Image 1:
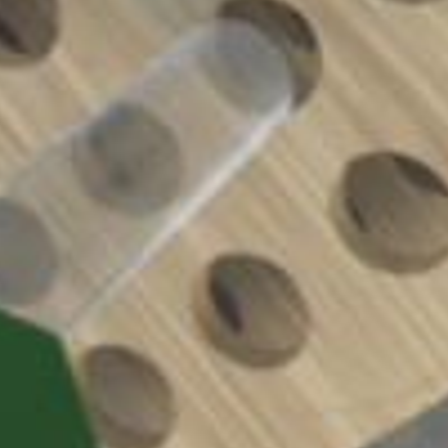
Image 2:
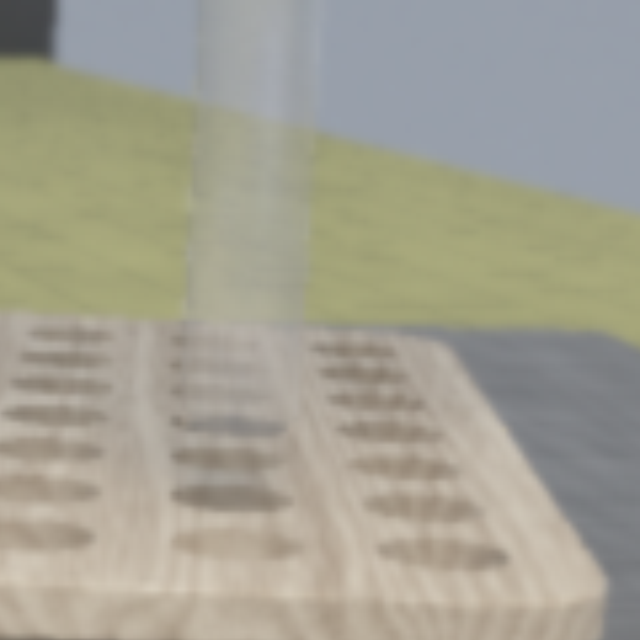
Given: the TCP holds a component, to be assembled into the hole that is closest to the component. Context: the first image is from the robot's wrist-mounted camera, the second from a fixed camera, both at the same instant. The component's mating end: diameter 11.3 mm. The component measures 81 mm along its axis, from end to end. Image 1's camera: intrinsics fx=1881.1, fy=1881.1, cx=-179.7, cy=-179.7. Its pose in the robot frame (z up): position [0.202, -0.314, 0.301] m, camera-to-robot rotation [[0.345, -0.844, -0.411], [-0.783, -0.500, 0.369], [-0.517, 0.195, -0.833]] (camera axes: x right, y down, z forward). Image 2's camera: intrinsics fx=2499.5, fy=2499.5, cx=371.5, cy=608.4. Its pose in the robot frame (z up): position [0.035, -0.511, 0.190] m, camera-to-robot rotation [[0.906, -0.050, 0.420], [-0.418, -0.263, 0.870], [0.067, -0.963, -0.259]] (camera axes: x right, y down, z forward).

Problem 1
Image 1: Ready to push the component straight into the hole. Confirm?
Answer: Yes. It's lined up and straight, so push it straight in.
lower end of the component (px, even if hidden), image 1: (235, 76)
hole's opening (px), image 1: (259, 54)
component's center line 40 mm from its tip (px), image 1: (51, 241)
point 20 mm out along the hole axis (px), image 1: (183, 124)
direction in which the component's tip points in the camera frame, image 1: [0.52, -0.19, 0.83]
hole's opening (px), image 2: (231, 498)
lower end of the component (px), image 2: (237, 426)
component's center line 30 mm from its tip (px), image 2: (255, 109)
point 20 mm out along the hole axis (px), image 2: (242, 292)
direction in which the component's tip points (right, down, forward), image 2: [-0.07, 0.97, 0.25]
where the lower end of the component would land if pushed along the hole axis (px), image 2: (234, 498)
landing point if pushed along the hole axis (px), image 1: (260, 53)
